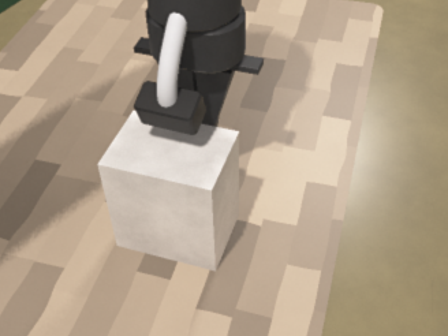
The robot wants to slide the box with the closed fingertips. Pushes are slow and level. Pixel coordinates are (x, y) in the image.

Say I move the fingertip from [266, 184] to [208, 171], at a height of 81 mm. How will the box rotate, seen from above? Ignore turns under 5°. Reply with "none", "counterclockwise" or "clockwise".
none
